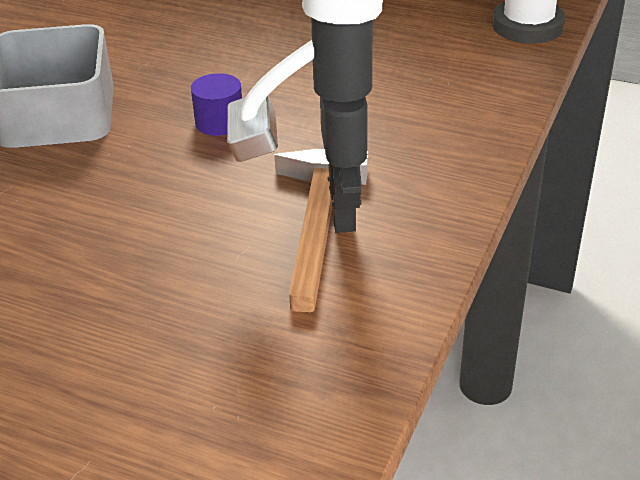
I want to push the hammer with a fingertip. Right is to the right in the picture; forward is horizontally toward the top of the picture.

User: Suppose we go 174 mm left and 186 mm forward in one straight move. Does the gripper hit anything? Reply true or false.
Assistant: true
